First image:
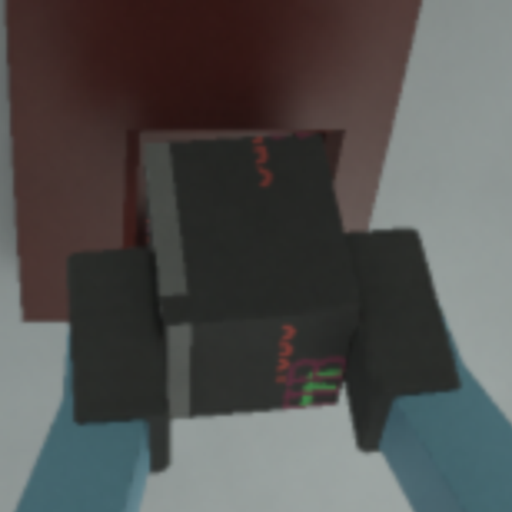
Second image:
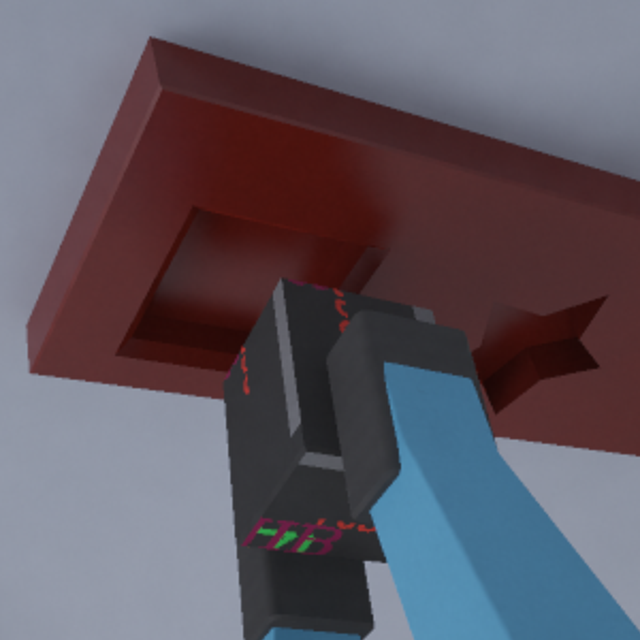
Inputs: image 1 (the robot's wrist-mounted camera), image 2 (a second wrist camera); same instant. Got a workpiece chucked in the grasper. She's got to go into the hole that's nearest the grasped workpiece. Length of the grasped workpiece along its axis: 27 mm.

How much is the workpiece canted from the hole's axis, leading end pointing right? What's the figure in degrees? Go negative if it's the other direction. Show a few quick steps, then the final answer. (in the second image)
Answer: Leading end at (324, 344)
10 mm back along its center line: (333, 401)
If it were straight, that would be at (341, 401)
The difference has a component of 7.3 px left
At about 7.6 px/mm, that's 7.3 / 7.6 = 1.0 mm
Its back end leans asin(1.0 / 10) = 6° that way, so its leading end points right
Answer: 6
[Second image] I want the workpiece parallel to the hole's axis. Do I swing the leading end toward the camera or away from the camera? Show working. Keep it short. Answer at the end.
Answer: Leading end at (324, 344)
10 mm back along its center line: (333, 401)
If it were straight, that would be at (341, 401)
The difference has a component of 1.5 px toward the camera
At about 4.37 px/mm, that's 1.5 / 4.37 = 0.3 mm
Its back end leans asin(0.3 / 10) = 2° that way, so its leading end points away from the camera
Answer: Toward
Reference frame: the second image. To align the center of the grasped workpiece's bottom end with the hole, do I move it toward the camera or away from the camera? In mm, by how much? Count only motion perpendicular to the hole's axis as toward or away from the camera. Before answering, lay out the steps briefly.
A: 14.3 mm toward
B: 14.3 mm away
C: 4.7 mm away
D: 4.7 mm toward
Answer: The second image: leading end at (324, 344), hole at (250, 303)
The first image: leading end at (229, 192), hole at (227, 208)
Let g be the gap along the axis, d the offset away from the second image's camera, and s the offset to the right in the second image
s ≈ 8.4 mm
In the second image it looks 7.9 mm out along the axis: 0.75 g + 0.66 d - 0.03 s = 7.9
In the first image it looks -2.0 mm out along the axis: 0.71 g - 0.3 d - 0.64 s = -2.0
Solving: g = 6.7 mm, d = 4.7 mm
Answer: D
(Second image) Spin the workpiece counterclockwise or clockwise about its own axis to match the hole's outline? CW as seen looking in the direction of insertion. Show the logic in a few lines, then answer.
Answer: Across its leading end, its midline runs from (253, 330) to (391, 357)
Matched to the hole, that would run from (255, 327) to (389, 360)
So it's rolled about 4° counterclockwise
Answer: Clockwise
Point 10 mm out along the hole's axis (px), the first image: (235, 260)
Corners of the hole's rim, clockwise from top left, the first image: (141, 140), (328, 140), (303, 268), (134, 270)
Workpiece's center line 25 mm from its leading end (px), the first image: (255, 354)
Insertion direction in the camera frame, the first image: [-0.07, -0.70, 0.71]
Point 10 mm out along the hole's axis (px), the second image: (263, 358)
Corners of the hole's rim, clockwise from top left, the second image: (201, 219), (371, 256), (290, 372), (132, 348)
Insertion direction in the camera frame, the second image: [-0.19, -0.76, 0.61]
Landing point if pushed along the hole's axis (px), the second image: (313, 308)
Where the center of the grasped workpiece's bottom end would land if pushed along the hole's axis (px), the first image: (224, 158)
